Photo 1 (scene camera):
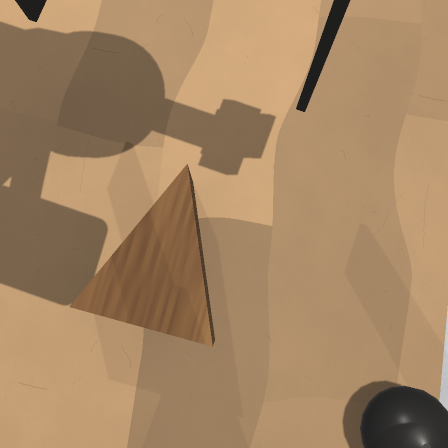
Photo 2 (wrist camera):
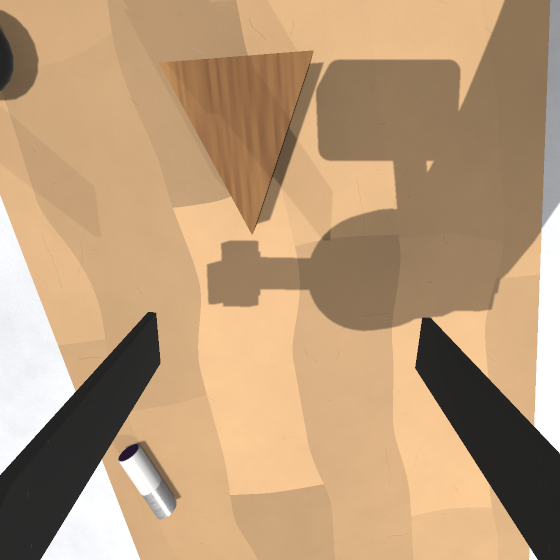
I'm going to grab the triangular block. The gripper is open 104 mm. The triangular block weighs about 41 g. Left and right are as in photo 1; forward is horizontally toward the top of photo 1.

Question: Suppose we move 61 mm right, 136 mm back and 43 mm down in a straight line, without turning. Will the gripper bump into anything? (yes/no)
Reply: yes
